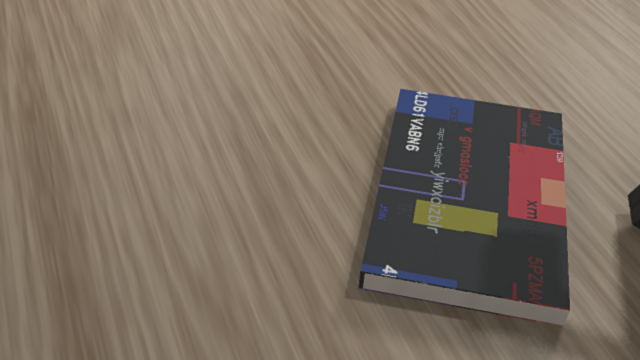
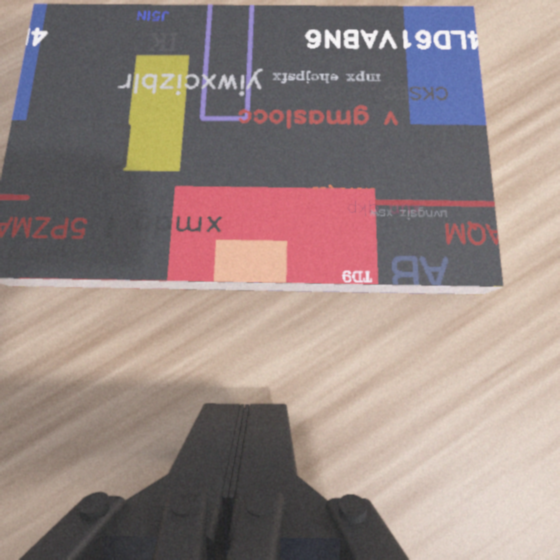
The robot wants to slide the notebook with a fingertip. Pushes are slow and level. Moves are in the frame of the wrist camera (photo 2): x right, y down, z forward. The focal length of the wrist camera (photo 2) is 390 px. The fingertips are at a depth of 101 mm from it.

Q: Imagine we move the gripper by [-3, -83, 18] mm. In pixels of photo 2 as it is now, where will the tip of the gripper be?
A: [242, 139]

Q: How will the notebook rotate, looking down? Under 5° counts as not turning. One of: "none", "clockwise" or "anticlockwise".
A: none
